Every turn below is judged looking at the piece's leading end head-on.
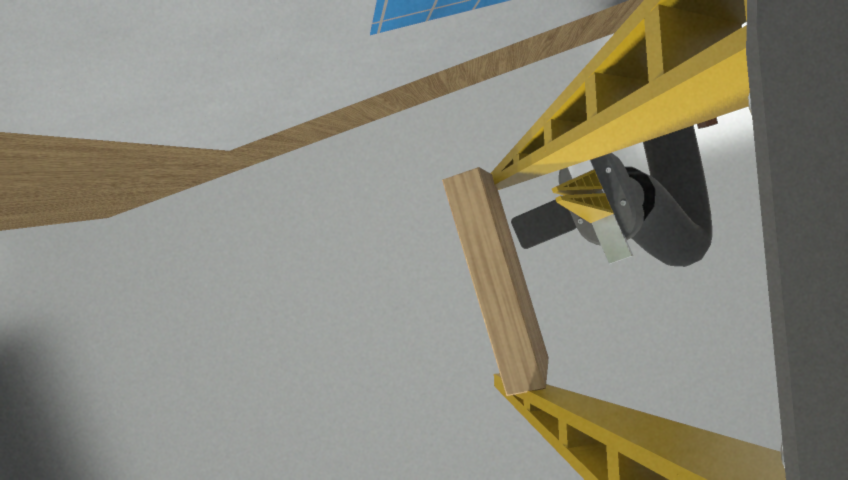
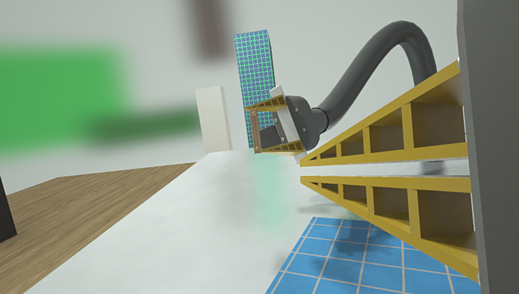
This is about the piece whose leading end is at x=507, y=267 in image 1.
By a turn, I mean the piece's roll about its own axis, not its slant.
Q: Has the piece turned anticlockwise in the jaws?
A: No

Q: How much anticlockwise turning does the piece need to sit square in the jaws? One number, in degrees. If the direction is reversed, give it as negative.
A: 13
